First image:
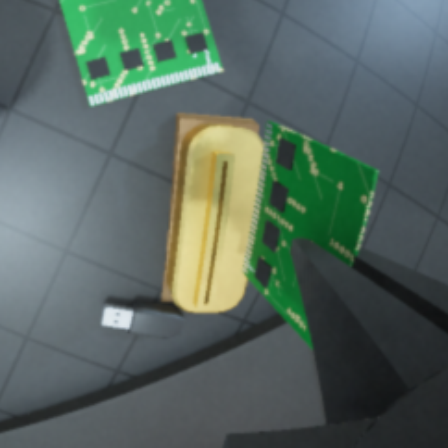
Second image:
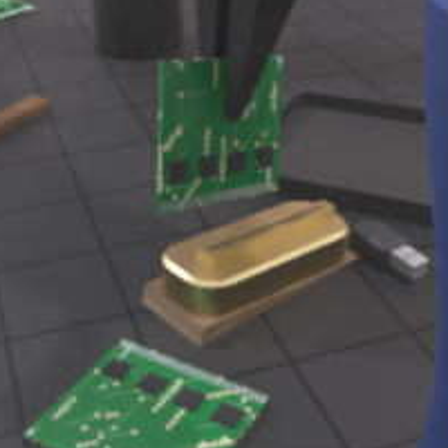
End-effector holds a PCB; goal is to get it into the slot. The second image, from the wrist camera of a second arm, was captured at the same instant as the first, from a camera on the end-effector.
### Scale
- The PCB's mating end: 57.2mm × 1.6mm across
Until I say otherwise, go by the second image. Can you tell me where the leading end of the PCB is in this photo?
(220, 201)
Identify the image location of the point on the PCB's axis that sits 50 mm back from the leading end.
(225, 60)
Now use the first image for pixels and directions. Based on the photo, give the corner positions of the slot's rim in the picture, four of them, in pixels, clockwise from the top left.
(223, 162), (227, 162), (208, 302), (203, 303)
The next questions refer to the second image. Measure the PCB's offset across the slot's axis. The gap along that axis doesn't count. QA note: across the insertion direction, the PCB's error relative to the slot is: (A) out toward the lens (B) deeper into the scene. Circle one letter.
A
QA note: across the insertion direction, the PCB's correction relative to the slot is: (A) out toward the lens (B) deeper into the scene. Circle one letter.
B
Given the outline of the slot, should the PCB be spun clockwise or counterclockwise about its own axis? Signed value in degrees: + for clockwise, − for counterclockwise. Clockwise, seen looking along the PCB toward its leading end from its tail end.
3
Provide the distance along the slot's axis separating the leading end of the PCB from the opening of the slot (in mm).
12 mm
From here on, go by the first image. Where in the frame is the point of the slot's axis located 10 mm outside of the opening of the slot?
(224, 245)
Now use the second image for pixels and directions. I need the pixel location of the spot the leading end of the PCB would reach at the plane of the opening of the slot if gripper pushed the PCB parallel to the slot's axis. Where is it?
(219, 229)
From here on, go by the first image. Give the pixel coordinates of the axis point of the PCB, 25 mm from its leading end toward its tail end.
(297, 232)
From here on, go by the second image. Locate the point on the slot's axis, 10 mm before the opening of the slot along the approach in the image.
(272, 202)
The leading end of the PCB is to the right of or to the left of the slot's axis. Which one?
left
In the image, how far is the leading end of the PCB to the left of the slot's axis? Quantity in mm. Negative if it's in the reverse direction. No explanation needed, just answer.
19
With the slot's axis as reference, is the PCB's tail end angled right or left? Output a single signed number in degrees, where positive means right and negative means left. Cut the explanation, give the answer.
-1
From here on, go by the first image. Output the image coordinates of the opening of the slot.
(216, 236)
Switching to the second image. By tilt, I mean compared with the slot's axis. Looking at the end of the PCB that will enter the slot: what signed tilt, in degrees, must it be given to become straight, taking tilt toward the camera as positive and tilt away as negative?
-13°
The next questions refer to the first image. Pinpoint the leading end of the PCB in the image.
(256, 201)
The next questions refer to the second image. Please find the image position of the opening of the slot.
(270, 226)
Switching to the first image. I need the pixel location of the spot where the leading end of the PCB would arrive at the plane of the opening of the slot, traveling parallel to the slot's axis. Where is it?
(244, 193)
